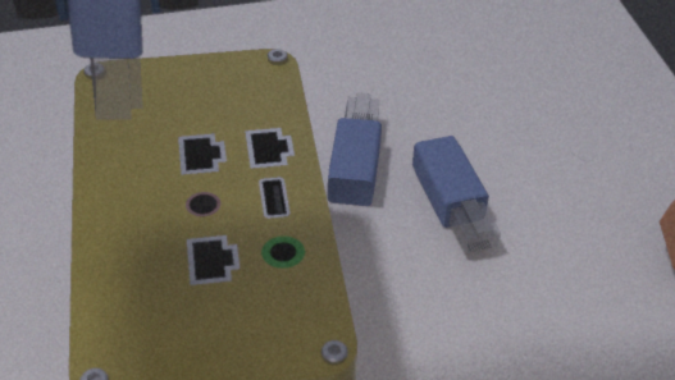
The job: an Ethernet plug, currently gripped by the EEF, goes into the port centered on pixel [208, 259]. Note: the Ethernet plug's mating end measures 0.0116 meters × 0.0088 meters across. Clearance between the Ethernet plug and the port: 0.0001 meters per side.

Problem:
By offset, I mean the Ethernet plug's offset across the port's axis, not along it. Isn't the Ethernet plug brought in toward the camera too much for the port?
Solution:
No
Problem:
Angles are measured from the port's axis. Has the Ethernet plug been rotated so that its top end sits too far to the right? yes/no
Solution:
yes
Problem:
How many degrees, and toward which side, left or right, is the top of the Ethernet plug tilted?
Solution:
6 degrees, right
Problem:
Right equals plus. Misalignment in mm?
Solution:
-13.6 mm
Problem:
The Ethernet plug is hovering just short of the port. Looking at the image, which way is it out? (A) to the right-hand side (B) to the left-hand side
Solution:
B
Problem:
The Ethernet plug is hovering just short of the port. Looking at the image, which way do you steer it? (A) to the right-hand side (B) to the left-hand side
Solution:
A
